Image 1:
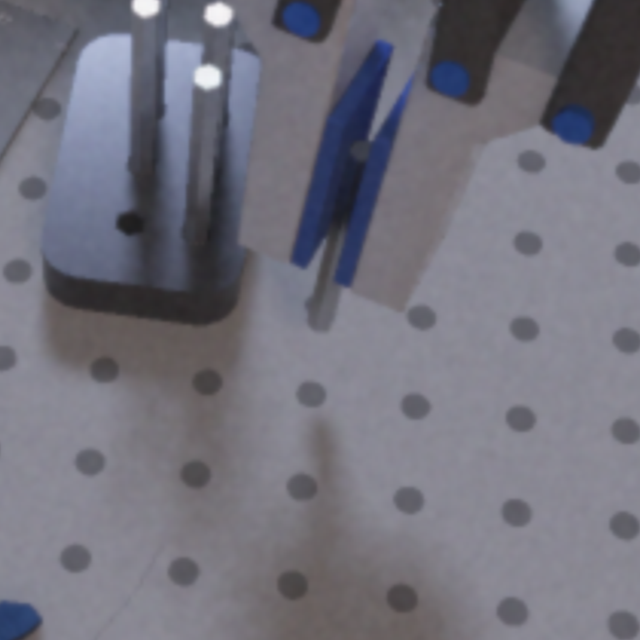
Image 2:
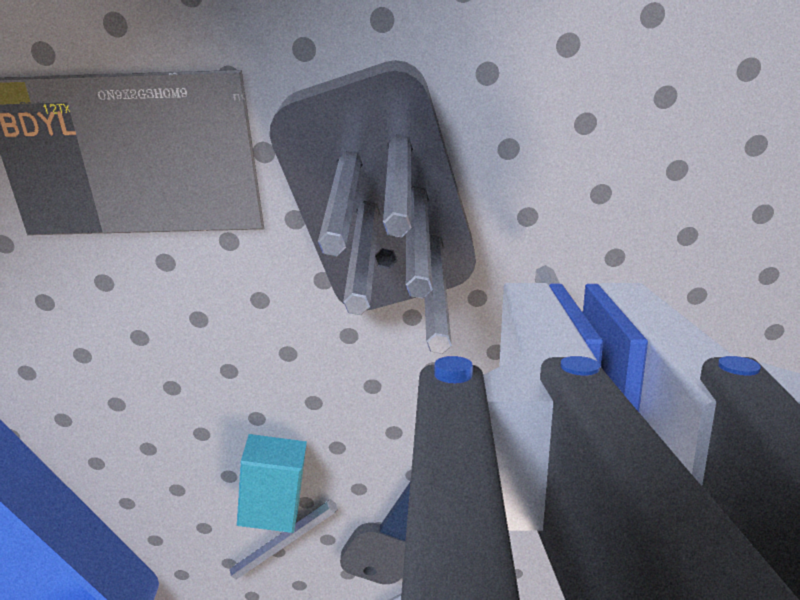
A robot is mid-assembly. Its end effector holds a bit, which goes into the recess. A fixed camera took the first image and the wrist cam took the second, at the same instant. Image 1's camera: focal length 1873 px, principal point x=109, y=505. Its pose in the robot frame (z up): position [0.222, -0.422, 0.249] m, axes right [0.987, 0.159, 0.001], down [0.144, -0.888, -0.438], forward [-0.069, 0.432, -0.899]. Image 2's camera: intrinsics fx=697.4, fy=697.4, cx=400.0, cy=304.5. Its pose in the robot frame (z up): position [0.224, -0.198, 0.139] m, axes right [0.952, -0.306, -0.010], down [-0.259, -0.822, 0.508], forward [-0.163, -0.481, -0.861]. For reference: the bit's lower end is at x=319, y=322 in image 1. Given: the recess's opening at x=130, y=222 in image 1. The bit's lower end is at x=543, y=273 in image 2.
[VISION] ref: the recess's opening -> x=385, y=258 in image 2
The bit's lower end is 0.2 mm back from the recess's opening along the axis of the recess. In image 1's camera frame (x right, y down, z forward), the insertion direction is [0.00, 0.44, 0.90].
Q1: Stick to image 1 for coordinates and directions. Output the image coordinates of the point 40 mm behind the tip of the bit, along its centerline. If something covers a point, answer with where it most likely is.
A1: x=361, y=159
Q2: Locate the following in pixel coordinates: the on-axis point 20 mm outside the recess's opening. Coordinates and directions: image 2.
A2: x=382, y=307
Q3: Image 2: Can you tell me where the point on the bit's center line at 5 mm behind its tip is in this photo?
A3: x=548, y=284
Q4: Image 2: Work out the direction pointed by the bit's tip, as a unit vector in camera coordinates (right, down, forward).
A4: [-0.02, -0.49, 0.87]
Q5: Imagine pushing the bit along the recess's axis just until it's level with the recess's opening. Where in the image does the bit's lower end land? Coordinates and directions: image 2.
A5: x=543, y=272
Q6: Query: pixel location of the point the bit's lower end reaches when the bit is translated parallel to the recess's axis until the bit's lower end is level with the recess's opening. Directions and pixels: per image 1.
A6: x=319, y=323
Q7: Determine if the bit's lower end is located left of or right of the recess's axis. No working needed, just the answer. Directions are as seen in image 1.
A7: Right
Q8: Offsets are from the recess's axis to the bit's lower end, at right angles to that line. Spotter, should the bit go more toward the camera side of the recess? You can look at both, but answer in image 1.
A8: No
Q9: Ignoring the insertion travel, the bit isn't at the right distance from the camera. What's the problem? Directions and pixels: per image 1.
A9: It's too close to the camera.
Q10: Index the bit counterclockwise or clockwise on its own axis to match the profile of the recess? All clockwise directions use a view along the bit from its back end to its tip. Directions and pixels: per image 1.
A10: Counterclockwise
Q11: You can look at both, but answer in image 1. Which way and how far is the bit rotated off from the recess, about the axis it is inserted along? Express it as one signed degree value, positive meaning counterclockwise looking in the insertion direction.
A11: -17.8°
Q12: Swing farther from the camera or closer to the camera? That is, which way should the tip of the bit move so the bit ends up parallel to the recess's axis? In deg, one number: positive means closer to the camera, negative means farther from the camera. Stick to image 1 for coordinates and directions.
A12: -0.6
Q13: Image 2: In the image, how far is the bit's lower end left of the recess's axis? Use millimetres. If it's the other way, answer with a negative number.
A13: -32
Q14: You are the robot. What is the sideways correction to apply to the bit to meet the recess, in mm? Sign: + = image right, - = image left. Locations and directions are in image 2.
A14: -32 mm
